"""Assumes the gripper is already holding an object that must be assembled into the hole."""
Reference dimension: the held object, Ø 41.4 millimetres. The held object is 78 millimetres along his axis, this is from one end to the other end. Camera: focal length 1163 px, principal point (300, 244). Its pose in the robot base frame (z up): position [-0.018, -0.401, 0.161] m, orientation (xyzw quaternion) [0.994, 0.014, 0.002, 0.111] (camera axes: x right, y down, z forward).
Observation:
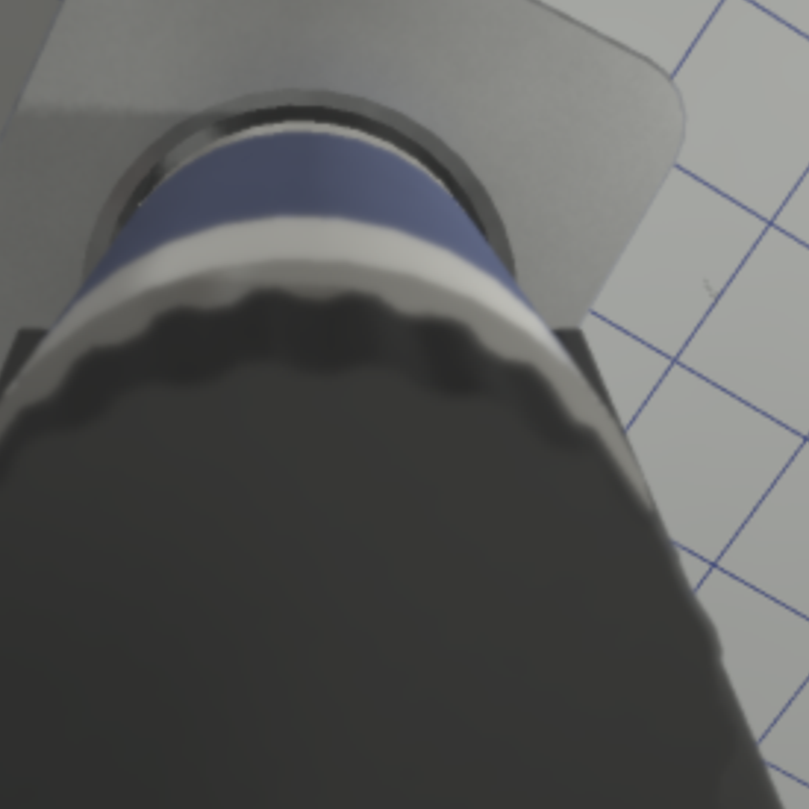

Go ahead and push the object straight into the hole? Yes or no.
Yes. It's lined up and straight, so guide it straight in.
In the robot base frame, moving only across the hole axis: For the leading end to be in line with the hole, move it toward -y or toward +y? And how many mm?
-y, 1.4 mm
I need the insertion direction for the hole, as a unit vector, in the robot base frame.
[0.00, 0.00, -1.00]
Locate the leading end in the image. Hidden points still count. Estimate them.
(300, 306)
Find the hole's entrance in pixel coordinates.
(299, 308)
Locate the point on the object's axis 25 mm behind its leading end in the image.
(300, 383)
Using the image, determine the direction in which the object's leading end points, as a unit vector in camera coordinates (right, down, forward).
[0.00, -0.22, 0.98]
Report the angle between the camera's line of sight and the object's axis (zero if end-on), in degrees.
16°
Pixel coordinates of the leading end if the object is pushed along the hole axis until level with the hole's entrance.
(300, 296)
